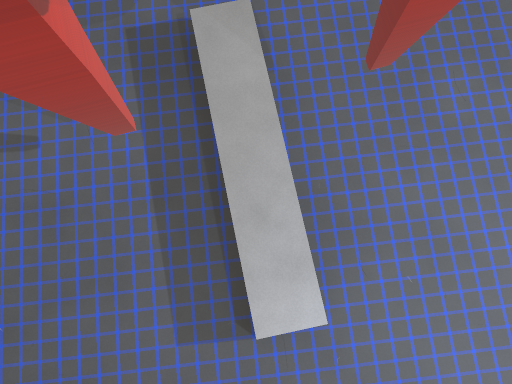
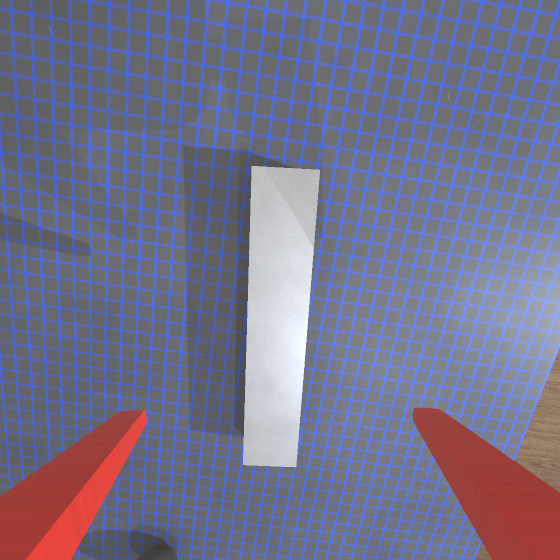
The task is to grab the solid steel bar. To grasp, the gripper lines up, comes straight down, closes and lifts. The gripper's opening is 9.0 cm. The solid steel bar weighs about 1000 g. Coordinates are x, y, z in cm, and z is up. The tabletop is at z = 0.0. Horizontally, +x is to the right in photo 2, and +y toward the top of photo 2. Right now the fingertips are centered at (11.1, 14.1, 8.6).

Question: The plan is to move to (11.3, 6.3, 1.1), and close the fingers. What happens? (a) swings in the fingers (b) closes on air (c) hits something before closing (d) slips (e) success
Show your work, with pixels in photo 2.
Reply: Open fingertips: (213, 439) and (351, 438)
Their height above the table: 1.1 cm
Way in: clear.
The fingers overlap it by 1.1 cm from their tips.
Width at the pads: 3.3 cm
Once gripped, the pads press on it head-on.
Weight: about 1000 g
Center of mass: (276, 327), 7.7 cm horizontally from the middle of where it's gripped
That's more twist than the pads can resist.
Answer: a
